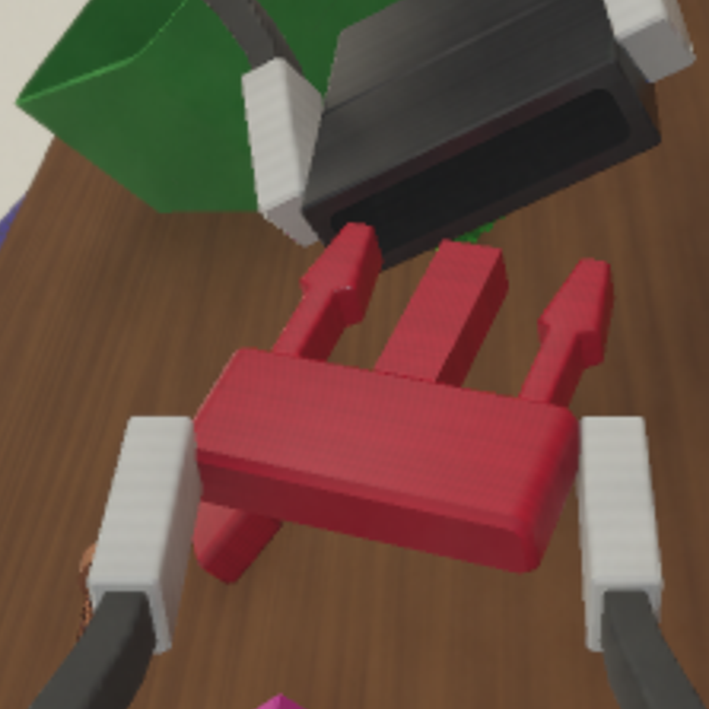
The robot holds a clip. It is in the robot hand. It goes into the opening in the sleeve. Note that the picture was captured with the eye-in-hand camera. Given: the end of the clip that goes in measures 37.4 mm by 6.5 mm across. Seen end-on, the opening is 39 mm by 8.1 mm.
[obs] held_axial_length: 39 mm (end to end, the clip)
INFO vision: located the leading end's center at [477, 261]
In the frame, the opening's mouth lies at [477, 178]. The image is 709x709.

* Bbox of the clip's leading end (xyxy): [345, 221, 615, 302]
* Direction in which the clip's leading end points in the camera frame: [0.35, -0.71, 0.61]
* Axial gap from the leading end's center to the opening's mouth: 9.5 mm
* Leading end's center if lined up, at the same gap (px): [474, 220]
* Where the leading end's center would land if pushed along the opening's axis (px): [480, 218]
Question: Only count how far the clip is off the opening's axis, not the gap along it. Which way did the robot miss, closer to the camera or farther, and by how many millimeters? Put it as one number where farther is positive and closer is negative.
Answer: +5.7 mm
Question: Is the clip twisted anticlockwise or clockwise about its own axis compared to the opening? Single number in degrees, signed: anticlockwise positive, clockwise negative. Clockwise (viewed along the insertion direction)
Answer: -23
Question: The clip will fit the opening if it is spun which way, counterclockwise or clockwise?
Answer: counterclockwise
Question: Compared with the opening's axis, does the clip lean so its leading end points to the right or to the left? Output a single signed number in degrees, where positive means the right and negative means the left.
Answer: +18
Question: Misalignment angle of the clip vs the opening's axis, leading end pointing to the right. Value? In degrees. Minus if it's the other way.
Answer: +18
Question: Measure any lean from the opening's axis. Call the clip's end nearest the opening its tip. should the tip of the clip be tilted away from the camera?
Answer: yes
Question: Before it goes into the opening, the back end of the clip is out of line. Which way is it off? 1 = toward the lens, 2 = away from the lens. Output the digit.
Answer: 2
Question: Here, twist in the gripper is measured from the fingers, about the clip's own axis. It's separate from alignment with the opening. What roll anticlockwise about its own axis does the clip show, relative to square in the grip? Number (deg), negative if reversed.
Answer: +9
